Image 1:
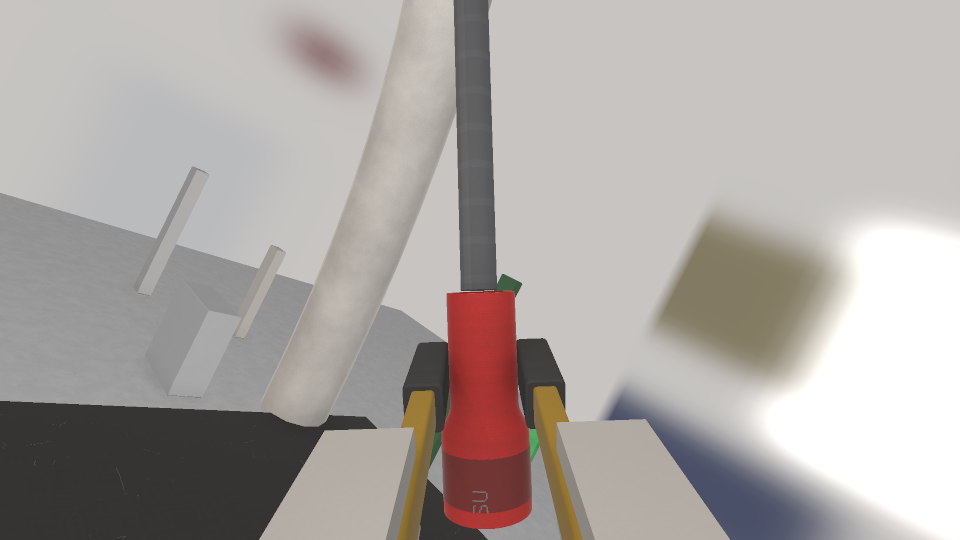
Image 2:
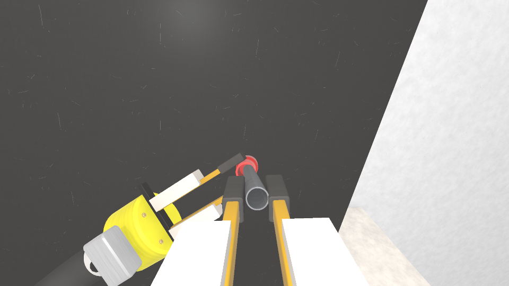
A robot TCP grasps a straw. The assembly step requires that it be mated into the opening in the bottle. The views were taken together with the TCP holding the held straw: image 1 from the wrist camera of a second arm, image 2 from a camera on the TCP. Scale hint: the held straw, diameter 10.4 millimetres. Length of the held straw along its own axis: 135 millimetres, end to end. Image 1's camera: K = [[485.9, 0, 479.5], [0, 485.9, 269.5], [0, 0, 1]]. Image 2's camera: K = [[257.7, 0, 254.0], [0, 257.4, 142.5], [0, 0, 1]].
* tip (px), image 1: x=478, y=290
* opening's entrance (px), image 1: x=480, y=292
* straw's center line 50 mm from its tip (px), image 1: x=474, y=120
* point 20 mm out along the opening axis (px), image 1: x=477, y=220
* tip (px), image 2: x=248, y=169
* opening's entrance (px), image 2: x=245, y=172
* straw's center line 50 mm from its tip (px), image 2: x=250, y=175
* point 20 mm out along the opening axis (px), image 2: x=244, y=175
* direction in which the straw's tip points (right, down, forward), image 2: [-0.05, 0.01, 1.00]
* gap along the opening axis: 0.5 mm
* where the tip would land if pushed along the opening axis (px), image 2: x=248, y=169
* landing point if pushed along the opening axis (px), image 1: x=479, y=291
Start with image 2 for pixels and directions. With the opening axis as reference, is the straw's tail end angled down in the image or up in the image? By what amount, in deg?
up, 2°
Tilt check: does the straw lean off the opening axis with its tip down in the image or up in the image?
down
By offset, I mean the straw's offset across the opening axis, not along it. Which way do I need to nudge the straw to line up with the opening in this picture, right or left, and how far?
Left, 2.8 mm
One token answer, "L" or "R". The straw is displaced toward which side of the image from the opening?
R
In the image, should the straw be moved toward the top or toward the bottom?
Bottom
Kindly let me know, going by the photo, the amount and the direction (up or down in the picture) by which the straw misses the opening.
Up, 2.3 mm
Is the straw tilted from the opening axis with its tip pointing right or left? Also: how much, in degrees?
left, 4°
